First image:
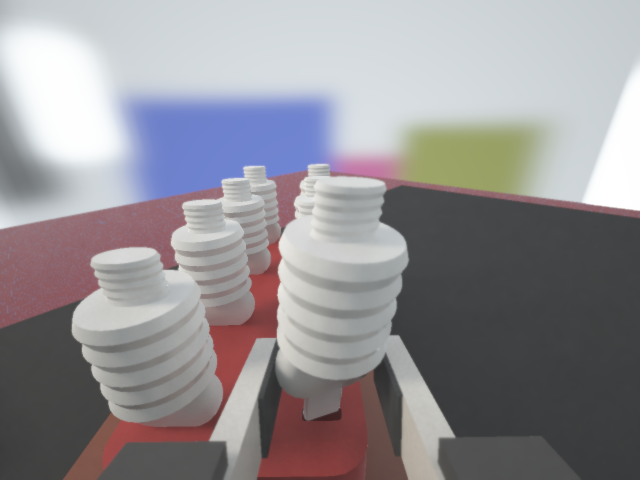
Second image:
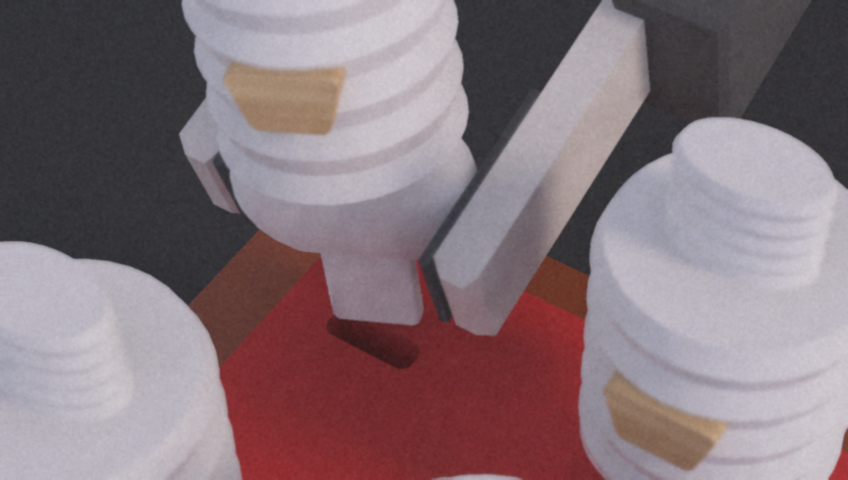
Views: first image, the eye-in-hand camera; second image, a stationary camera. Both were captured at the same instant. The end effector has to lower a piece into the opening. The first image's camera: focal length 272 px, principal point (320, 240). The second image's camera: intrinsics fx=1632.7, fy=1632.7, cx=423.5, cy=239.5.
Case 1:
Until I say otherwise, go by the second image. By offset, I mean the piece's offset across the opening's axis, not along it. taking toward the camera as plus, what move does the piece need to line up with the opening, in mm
+1.3 mm
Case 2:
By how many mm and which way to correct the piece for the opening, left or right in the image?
1.1 mm left
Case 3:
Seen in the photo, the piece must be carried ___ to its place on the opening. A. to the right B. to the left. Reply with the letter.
B
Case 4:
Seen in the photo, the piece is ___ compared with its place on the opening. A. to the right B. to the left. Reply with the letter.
A
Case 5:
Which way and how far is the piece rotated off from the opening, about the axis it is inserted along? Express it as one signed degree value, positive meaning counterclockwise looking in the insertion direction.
+21.2°
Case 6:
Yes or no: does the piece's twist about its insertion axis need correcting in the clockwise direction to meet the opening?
Yes
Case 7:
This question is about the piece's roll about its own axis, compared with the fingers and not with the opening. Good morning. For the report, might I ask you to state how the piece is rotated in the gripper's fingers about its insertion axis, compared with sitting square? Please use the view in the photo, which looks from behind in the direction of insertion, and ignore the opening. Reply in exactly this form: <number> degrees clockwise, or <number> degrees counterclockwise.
21.1 degrees counterclockwise
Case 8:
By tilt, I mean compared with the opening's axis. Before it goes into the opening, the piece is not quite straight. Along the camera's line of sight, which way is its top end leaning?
Away from the camera
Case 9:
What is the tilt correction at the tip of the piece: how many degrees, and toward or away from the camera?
5.0° away from the camera
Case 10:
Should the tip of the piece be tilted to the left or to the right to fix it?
The tip should be tilted to the left.
